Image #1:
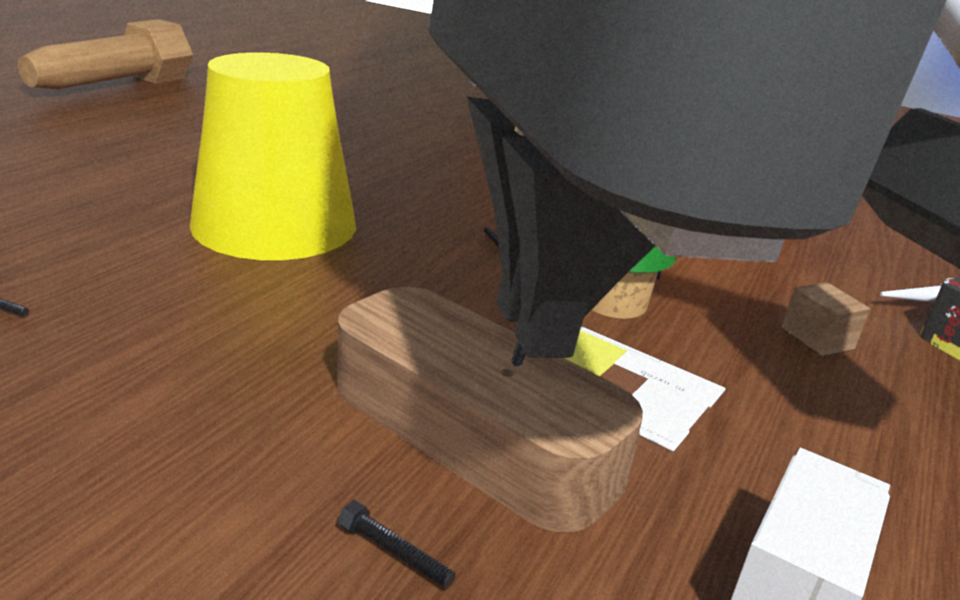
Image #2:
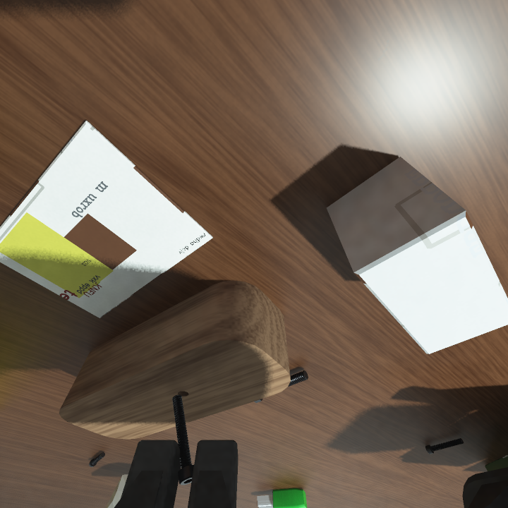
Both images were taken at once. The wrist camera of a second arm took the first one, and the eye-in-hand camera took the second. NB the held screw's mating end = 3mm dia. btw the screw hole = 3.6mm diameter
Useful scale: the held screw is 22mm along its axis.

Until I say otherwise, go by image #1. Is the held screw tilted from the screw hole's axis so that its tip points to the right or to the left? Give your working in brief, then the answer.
Tip at (516, 362)
10 mm back along its center line: (524, 338)
If it were straight, that would be at (521, 329)
The difference has a component of 4.7 px to the right
At about 4.01 px/mm, that's 4.7 / 4.01 = 1.2 mm
Its back end leans asin(1.2 / 10) = 7° that way, so its tip points to the left
Final answer: Left

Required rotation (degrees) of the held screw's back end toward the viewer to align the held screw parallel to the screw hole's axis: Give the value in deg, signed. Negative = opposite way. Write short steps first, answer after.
If it were straight, the held screw would be seen about 57° from end-on
It's seen about 39° from end-on
Its back end leans 57 - 39 = 18° toward the viewer, so its tip points away from the viewer
Final answer: -18

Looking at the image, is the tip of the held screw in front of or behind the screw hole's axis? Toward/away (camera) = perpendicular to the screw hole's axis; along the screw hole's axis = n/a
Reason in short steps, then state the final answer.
Image #1: tip at (516, 362), screw hole at (507, 372)
Image #2: tip at (176, 397), screw hole at (183, 393)
Let g be the gap along the axis, d the offset away from image #1's camera, and s the offset to the right in image #1
s ≈ 2.0 mm
In image #1 it looks 3.0 mm out along the axis: 0.83 g + 0.56 d = 3.0
In image #2 it looks -1.7 mm across the axis (right is positive): -0.99 d + 0.13 s = -1.7
Solving: g = 2.3 mm, d = 2.0 mm
Final answer: Behind

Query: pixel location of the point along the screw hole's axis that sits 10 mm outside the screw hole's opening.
(511, 339)

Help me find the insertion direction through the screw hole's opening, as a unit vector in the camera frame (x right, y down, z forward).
[-0.10, 0.87, 0.48]

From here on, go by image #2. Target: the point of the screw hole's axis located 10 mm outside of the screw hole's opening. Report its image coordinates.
(176, 427)

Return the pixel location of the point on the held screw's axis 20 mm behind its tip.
(187, 470)

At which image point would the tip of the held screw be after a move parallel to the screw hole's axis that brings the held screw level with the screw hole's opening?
(178, 389)

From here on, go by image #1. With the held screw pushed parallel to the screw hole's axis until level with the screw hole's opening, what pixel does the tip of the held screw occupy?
(515, 369)

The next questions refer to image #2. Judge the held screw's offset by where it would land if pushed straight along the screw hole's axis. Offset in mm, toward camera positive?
2.2 mm

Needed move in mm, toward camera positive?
-2.2 mm
